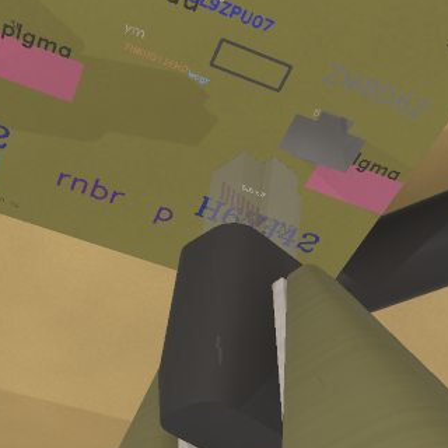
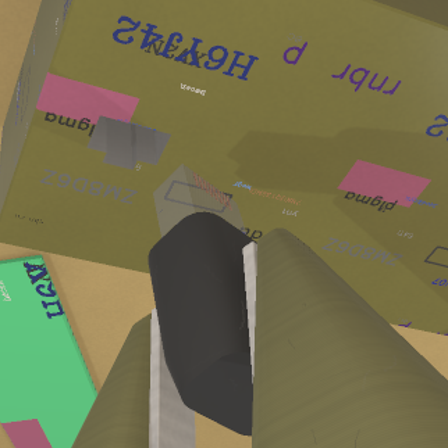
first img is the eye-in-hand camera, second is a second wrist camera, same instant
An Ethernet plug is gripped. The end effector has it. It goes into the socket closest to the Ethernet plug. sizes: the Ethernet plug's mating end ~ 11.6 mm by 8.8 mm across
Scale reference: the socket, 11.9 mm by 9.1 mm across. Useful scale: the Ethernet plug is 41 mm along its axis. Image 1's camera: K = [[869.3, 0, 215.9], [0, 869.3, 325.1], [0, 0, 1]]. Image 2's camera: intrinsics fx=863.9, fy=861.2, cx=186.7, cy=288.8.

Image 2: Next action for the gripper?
Swing the Ethernet plug's rear end 4° to the left and 8° further from the camera, pivoting on its tip. Turn it 22° anticlockwise, as seen from its rear end. Shift the Ethernet plug 10 mm to the left and 2 mm nearer to the camera. Then push it straight in.
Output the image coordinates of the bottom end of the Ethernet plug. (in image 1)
(257, 182)
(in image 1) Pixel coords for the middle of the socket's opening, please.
(321, 144)
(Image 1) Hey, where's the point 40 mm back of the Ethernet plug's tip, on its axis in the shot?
(226, 430)
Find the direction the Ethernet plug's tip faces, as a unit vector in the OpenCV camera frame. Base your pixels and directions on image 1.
[0.12, -0.82, 0.56]
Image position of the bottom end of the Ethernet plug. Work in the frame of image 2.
(195, 196)
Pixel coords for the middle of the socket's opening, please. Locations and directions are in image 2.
(129, 141)
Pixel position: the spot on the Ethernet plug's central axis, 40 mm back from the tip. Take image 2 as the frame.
(245, 392)
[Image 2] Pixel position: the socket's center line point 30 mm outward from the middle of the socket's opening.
(135, 284)
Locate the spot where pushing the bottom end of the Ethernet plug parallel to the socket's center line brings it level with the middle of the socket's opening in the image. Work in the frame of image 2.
(189, 145)
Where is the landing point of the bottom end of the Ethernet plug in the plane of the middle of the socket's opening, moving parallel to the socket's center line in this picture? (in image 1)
(259, 134)
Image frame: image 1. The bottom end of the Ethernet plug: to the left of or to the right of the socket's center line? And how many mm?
left, 10 mm
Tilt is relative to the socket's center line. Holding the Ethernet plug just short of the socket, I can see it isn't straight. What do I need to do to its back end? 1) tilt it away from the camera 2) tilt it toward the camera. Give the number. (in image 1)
2
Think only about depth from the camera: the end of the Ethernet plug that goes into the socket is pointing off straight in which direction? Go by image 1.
Toward the camera
